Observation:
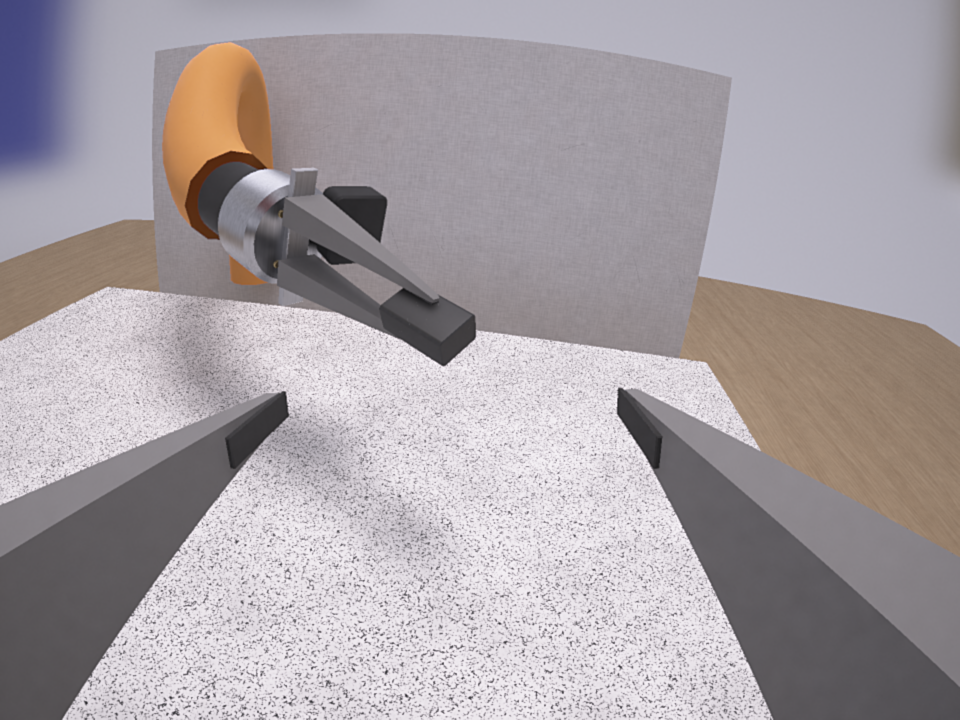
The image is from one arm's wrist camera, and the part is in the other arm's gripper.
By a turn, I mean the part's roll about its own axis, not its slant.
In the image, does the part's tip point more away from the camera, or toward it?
toward
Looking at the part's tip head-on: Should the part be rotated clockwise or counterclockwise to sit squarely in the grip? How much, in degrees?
clockwise, 25°
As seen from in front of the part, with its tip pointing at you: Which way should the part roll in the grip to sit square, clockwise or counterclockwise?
clockwise
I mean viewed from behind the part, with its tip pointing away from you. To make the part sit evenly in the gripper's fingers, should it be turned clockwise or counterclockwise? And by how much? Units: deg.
counterclockwise, 25°
